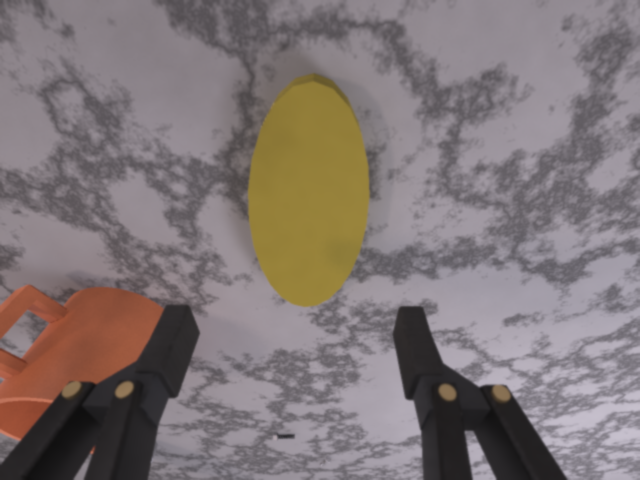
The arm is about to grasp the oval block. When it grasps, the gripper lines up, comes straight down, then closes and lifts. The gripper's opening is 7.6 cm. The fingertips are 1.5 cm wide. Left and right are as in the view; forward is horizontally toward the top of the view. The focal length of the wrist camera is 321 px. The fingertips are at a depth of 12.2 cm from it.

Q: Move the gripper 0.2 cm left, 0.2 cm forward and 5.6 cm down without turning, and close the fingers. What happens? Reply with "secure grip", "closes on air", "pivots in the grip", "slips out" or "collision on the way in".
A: closes on air

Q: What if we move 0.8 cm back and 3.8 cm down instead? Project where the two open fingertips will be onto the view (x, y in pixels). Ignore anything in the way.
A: [223, 265] and [379, 266]

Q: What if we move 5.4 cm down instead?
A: [228, 232] and [376, 233]

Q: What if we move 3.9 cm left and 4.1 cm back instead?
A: [132, 373] and [296, 375]
